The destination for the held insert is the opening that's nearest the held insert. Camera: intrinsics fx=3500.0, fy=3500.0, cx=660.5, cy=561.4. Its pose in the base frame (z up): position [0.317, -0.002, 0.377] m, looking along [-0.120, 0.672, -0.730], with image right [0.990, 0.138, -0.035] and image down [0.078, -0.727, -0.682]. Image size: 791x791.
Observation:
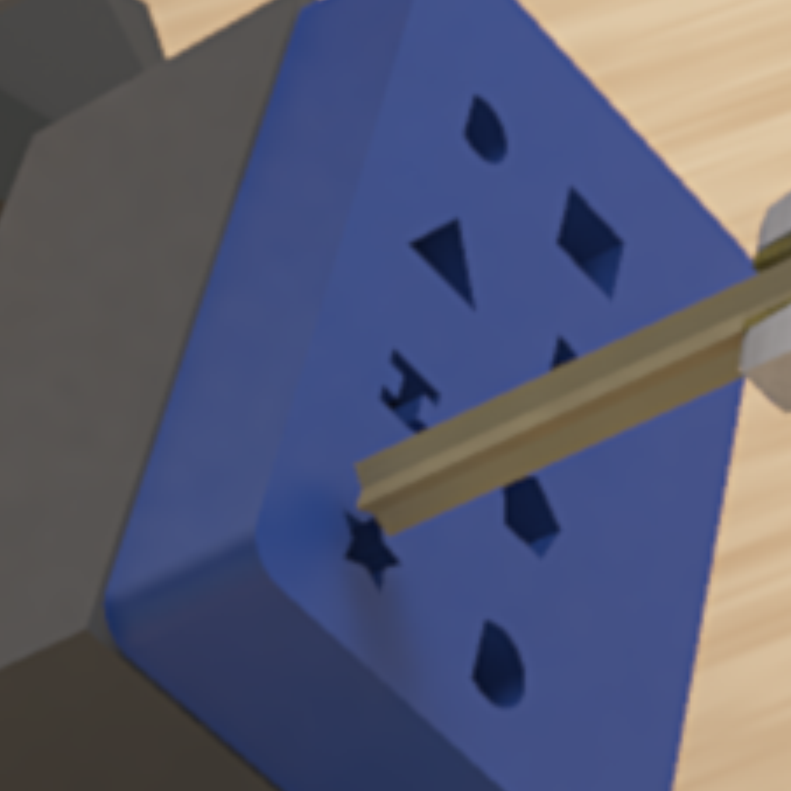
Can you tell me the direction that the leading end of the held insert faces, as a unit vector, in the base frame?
[-0.81, 0.00, -0.58]

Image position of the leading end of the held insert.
(376, 497)

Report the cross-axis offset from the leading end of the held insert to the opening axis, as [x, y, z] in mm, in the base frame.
[1.7, -2.8, -2.4]

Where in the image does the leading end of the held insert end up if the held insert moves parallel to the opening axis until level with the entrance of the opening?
(355, 507)

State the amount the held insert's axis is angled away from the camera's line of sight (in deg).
55 deg

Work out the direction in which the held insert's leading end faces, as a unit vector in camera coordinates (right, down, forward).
[-0.79, 0.33, 0.52]

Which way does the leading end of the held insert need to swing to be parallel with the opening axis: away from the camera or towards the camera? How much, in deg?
0 deg

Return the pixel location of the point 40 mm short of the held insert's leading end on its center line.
(709, 344)

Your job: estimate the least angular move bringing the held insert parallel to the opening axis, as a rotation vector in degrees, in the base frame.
[0, 0, 0]

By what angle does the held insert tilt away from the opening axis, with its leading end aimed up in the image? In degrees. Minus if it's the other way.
0

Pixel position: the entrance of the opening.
(369, 547)
